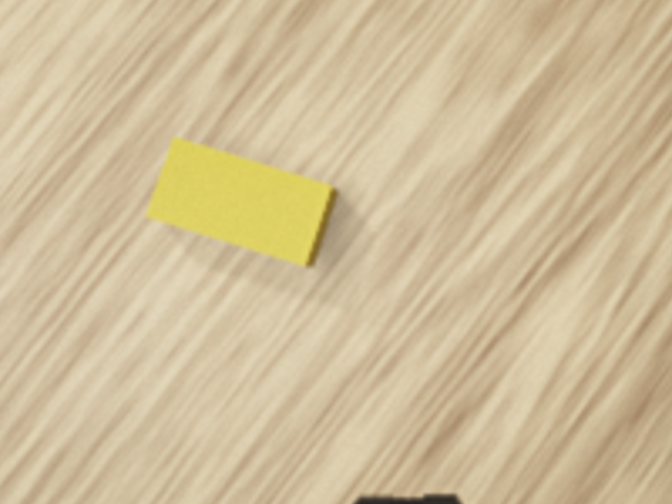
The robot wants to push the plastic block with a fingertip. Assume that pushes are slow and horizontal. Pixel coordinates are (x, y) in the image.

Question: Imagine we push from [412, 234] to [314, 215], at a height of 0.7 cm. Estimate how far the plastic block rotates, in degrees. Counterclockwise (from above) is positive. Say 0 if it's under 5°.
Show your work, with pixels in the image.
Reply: In the image, it goes mostly left.
The center of mass is at [245, 203].
The push's line passes through the center of mass.
Pushing left, through the center of mass, slides it with almost no turn.
Answer: 0
